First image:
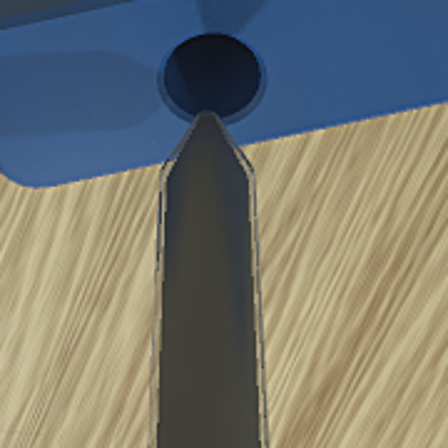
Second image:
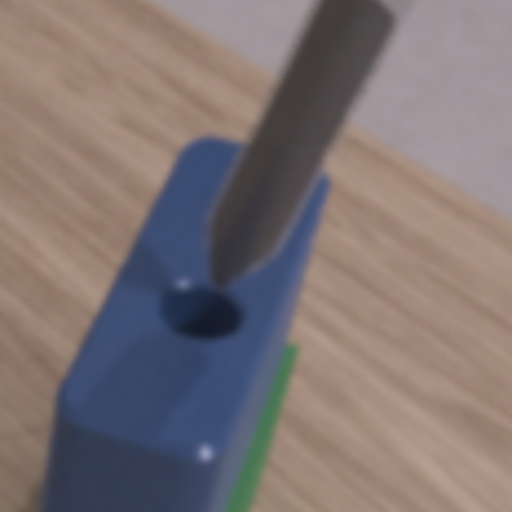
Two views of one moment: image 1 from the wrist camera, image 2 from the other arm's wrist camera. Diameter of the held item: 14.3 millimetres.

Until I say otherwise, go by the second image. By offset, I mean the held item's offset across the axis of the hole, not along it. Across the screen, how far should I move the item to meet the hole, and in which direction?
2.1 mm to the left

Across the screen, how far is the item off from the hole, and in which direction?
2.1 mm to the right

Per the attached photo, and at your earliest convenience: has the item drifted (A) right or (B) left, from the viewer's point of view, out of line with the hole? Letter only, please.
A

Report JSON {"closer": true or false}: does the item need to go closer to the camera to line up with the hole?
{"closer": false}

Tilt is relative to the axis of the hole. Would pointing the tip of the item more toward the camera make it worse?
No

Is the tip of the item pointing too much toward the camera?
No

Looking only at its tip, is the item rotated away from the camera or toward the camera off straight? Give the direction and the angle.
Away from the camera, 4°

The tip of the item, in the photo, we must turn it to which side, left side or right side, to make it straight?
right
